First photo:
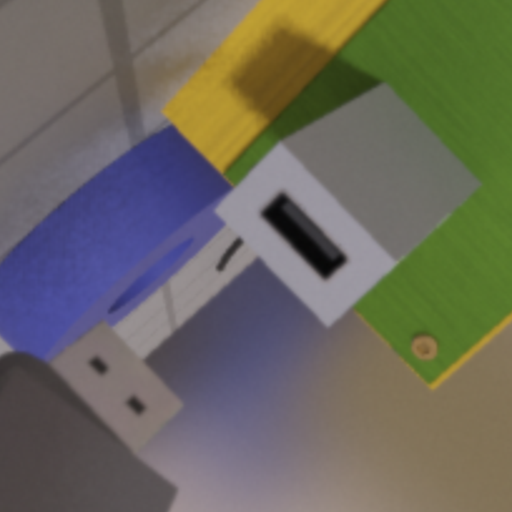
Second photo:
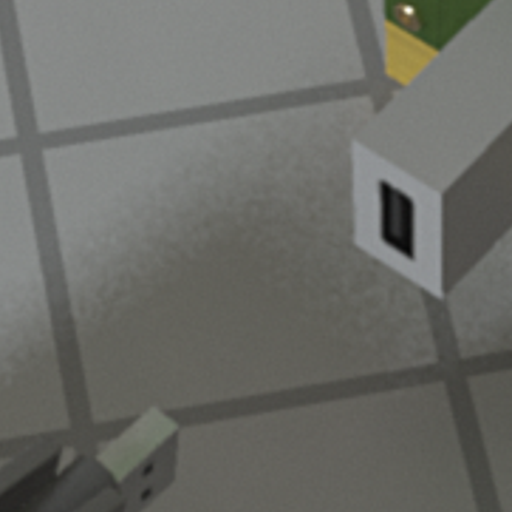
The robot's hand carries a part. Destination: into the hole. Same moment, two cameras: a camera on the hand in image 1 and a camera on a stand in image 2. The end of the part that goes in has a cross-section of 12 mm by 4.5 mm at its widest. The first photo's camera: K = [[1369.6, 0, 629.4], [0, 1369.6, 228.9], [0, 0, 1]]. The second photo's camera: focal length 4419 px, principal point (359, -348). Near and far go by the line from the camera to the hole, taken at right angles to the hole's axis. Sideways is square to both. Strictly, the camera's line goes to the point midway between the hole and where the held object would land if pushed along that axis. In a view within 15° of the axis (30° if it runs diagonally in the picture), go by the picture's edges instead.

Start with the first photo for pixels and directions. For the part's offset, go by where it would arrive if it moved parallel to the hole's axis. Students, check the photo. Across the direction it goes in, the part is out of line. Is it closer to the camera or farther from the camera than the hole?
Closer

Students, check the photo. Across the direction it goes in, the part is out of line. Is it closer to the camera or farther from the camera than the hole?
Closer

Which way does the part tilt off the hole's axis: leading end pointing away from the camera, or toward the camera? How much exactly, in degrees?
1.7° away

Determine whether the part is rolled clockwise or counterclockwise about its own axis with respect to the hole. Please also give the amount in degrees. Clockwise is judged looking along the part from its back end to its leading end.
4.6° clockwise

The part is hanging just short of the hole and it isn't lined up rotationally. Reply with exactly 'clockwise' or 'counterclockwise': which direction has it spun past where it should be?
clockwise
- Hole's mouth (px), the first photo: (304, 236)
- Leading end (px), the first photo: (130, 372)
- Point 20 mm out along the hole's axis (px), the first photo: (234, 288)
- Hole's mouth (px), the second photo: (397, 220)
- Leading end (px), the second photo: (164, 442)
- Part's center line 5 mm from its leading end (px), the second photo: (137, 467)
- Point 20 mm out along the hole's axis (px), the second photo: (299, 319)
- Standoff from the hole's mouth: 4.50 cm
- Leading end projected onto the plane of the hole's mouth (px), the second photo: (391, 212)
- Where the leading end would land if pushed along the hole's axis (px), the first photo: (312, 236)
